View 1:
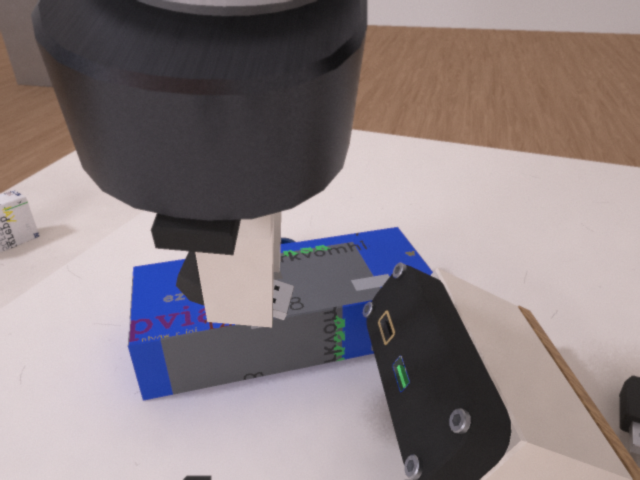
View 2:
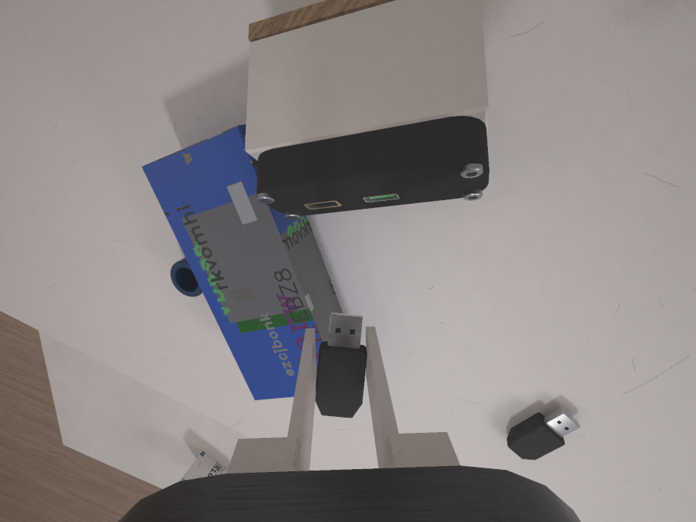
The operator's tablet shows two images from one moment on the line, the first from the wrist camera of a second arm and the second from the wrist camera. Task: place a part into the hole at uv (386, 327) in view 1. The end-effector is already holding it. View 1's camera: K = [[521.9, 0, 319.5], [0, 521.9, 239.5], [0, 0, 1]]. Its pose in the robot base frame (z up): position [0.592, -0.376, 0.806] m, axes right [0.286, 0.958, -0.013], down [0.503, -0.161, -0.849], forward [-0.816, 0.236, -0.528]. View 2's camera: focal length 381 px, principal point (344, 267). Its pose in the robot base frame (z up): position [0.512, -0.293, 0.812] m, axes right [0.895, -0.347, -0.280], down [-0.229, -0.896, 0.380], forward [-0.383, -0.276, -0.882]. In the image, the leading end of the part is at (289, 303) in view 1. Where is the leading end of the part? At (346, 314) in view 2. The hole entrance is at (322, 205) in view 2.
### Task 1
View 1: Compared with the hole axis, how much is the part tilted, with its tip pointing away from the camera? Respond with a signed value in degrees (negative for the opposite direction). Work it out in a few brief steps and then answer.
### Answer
If it were straight, the part would be seen about 70° from end-on
It's seen about 84° from end-on
Its back end leans 84 - 70 = 14° away from the camera, so its tip points towards the camera
Answer: -14
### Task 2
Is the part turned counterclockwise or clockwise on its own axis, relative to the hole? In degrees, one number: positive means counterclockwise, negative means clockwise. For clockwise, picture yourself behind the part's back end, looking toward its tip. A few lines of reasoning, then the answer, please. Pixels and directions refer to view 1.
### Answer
Across its tip, its midline runs from (285, 317) to (292, 289)
Matched to the hole, that would run from (287, 313) to (290, 293)
So it's rolled about 20° clockwise
Answer: -20
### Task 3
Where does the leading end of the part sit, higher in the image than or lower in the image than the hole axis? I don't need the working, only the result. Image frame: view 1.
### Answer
lower
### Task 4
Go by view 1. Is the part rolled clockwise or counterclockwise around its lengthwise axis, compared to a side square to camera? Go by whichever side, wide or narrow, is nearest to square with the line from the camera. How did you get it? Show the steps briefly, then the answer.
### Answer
Across its tip, its midline runs from (285, 317) to (292, 289)
Square to the camera, that would run from (283, 319) to (294, 286)
So it's rolled about 36° counterclockwise
Answer: counterclockwise
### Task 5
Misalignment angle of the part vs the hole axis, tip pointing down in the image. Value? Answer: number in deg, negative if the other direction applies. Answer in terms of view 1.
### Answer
-4
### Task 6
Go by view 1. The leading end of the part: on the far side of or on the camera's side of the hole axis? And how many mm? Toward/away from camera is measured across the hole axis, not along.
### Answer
9.2 mm to the camera's side
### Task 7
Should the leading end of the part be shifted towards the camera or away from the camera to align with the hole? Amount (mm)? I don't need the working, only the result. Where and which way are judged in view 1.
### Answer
9.2 mm away
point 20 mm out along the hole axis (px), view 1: (343, 309)
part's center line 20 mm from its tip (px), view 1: (233, 284)
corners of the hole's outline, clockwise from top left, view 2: (306, 204), (334, 201), (338, 205), (311, 208)
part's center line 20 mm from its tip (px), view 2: (341, 367)
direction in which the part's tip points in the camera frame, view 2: [0.10, -0.99, -0.06]
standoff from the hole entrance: 44.2 mm
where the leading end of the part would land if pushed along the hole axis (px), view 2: (346, 201)
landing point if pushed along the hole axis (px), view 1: (393, 344)
